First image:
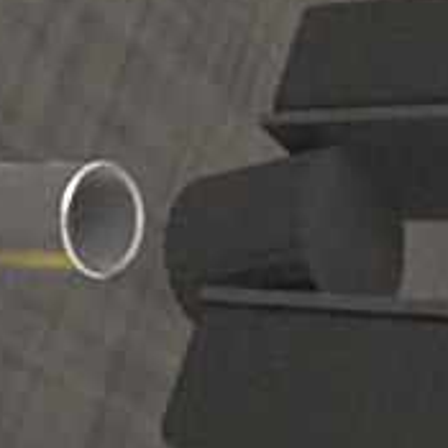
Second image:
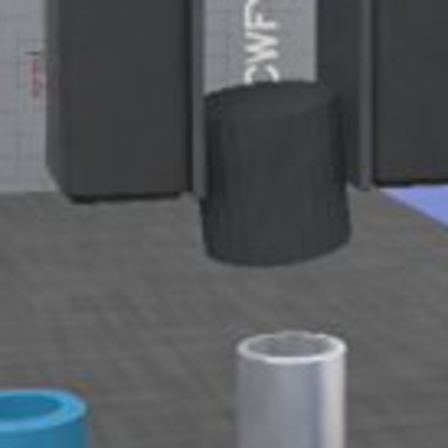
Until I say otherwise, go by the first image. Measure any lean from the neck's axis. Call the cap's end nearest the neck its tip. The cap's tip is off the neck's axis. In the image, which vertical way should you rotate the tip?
Up
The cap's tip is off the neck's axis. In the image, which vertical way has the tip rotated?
Down
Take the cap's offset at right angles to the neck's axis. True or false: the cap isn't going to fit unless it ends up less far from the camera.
True
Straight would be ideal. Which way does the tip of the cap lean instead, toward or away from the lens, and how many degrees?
Away from the lens, 3°
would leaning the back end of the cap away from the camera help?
yes
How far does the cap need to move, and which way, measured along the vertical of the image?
3 mm toward the top
